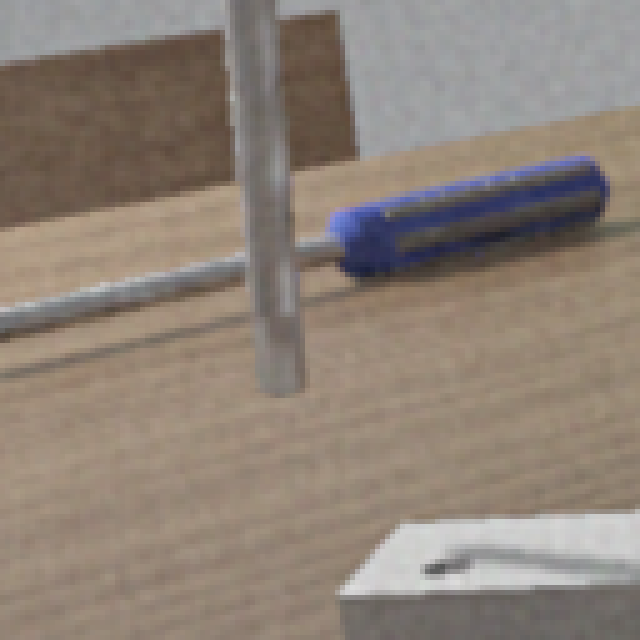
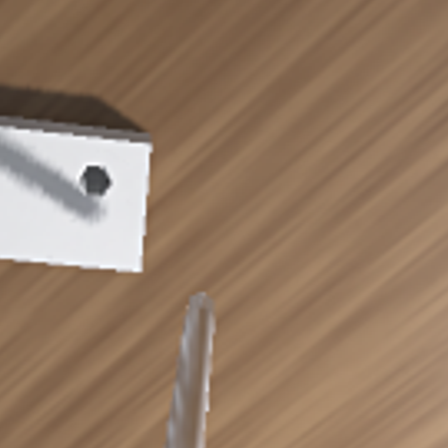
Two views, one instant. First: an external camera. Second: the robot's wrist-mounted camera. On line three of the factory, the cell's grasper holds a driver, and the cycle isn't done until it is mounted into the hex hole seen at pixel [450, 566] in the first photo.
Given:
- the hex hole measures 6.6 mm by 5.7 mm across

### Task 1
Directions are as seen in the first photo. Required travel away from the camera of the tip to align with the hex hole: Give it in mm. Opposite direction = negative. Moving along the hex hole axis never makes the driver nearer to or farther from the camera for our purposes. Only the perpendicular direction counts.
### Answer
-24.8
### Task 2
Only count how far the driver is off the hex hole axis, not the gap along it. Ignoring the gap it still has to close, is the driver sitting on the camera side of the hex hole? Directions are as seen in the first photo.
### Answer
No
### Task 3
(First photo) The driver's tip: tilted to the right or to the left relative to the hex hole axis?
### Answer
left
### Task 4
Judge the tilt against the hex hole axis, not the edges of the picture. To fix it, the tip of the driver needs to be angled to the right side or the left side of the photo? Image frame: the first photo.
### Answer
It needs to be angled to the right side.
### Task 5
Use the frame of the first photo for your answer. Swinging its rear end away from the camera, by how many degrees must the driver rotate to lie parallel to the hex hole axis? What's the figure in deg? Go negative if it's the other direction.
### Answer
5
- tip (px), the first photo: (282,391)
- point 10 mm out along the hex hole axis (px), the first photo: (438,482)
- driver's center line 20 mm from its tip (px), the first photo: (268,226)
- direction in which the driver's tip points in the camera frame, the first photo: [0.01, 0.90, 0.43]
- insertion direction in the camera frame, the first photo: [0.10, 0.92, 0.37]
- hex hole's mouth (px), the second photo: (94,180)
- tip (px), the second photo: (201,305)
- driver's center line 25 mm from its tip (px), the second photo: (195,348)
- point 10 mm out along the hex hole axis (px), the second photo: (93,195)
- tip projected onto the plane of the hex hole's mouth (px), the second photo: (196,275)
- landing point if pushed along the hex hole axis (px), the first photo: (305,530)
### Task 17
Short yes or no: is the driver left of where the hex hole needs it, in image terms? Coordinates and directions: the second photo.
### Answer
No
